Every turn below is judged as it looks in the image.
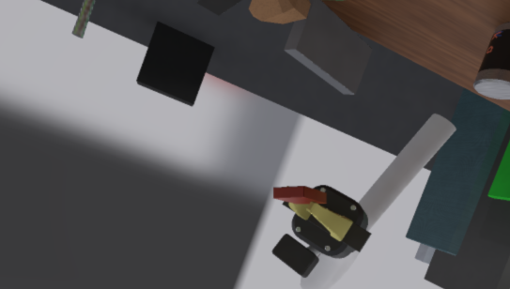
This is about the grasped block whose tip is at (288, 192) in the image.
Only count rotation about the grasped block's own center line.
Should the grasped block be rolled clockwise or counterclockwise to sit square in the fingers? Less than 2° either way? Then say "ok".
Clockwise
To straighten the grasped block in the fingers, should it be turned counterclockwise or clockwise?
Clockwise
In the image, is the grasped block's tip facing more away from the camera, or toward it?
Toward
